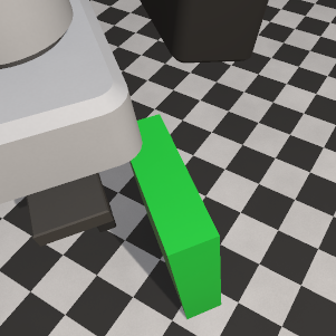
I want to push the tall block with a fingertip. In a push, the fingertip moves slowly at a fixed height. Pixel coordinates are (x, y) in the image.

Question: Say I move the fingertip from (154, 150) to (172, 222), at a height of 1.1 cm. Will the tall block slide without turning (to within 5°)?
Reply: Yes
